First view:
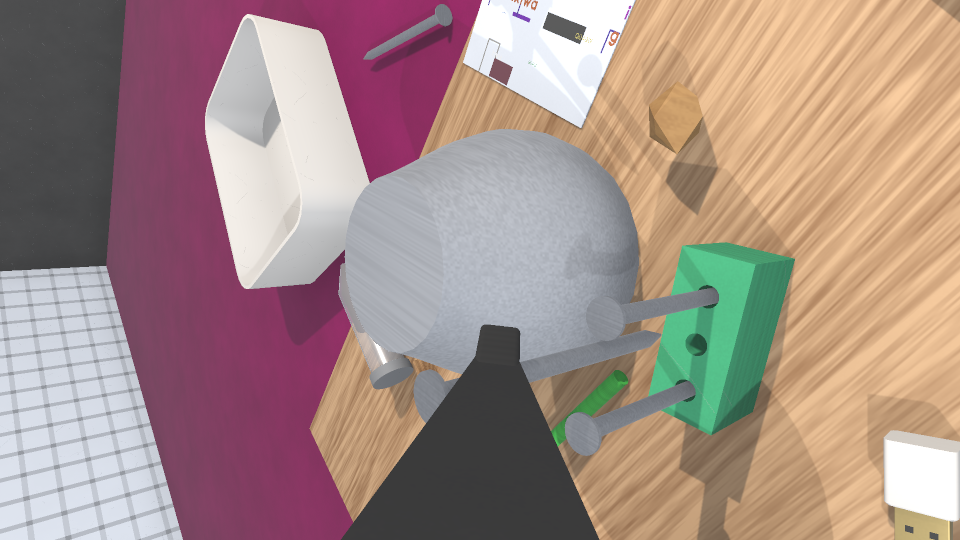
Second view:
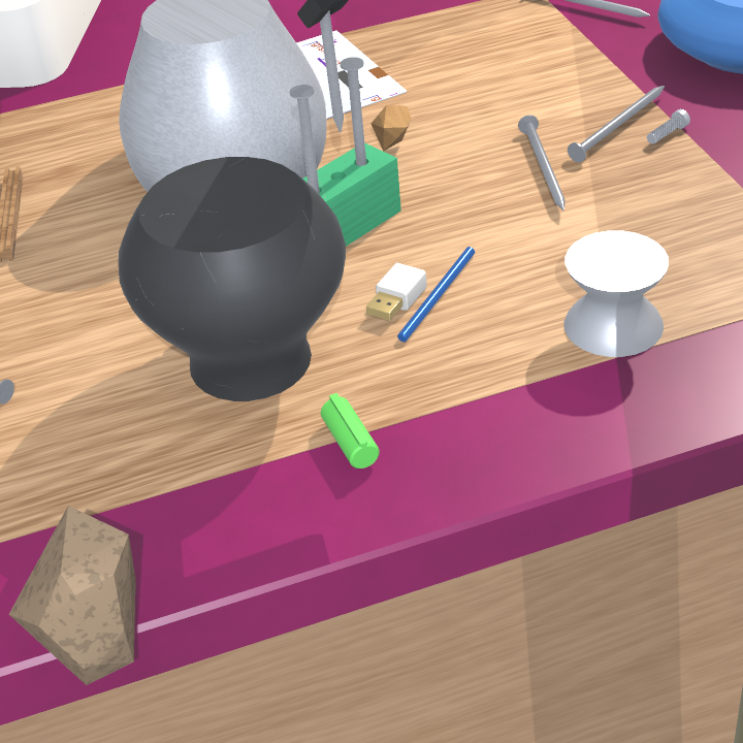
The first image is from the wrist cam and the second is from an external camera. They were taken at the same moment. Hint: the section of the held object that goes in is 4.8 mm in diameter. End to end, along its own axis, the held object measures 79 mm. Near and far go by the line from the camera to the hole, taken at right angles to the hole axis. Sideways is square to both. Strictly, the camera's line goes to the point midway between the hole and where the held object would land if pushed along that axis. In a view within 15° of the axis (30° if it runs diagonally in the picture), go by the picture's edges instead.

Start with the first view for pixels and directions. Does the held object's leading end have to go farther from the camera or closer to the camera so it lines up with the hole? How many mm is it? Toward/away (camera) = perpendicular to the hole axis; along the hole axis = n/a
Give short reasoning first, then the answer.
The first view: tip at (660, 334), hole at (696, 344)
The second view: tip at (340, 132), hole at (338, 176)
Let g be the gap along the axis, d the offset away from the first view's camera, and s the offset downward in the first view
s ≈ -5.6 mm
In the first view it looks 7.9 mm out along the axis: 0.48 g + 0.87 d + 0.03 s = 7.9
In the second view it looks 19.7 mm out along the axis: 0.84 g + 0.13 d - 0.53 s = 19.7
Solving: g = 20.2 mm, d = -1.9 mm
Answer: farther, 1.9 mm
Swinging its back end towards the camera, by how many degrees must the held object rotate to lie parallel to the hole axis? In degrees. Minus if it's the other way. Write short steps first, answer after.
If it were straight, the held object would be seen about 32° from end-on
It's seen about 33° from end-on
Its back end leans 33 - 32 = 1° farther from the camera, so its tip points closer to the camera
Answer: 1
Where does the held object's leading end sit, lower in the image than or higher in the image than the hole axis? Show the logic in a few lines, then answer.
Tip at (660, 334), hole at (696, 344)
Gap along the axis ≈ 20.3 mm
Pushed straight in, it lands at (695, 325)
Its miss has a component of 18.8 px up in the image
Scale that way ≈ 3.37 px/mm
Offset = 18.8 / 3.37 = 5.6 mm
Answer: higher
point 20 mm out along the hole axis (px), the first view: (661, 355)
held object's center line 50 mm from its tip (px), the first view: (537, 368)
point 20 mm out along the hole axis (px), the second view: (333, 139)
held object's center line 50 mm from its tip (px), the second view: (327, 33)
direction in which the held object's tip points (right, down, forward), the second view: [0.10, 0.75, 0.65]
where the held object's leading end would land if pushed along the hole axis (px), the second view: (344, 169)
